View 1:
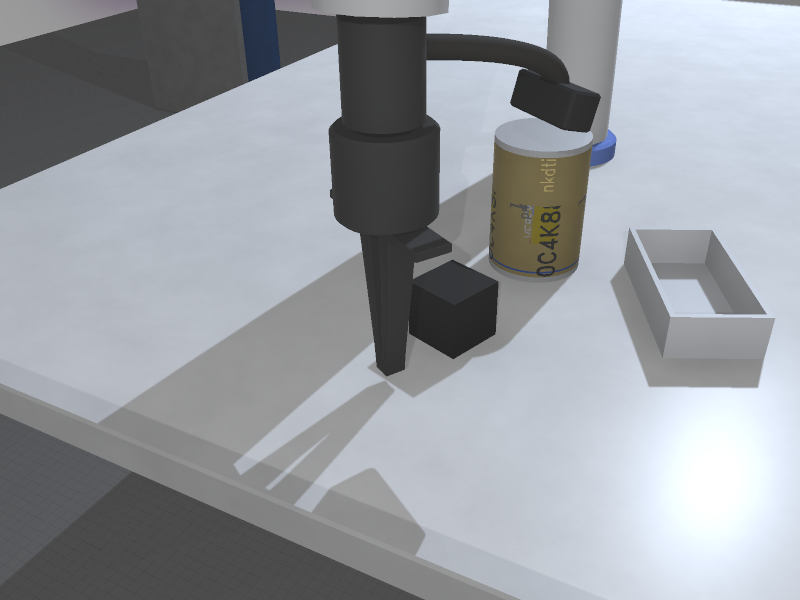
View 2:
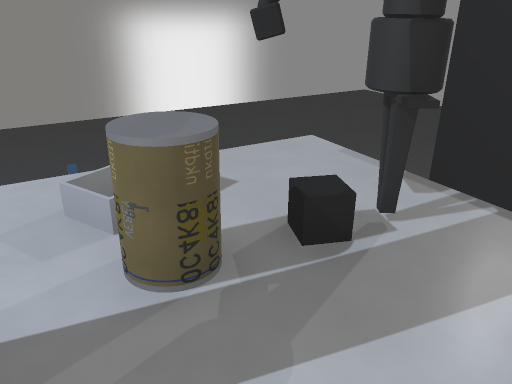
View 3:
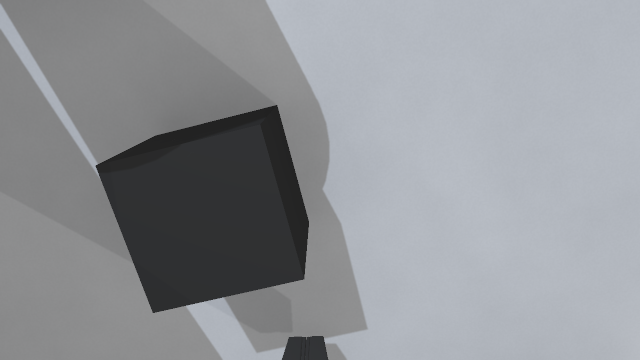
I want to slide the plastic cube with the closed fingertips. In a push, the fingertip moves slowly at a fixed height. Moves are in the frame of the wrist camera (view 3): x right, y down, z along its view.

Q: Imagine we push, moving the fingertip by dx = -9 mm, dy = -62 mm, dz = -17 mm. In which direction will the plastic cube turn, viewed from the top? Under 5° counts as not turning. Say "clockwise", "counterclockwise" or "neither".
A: counterclockwise
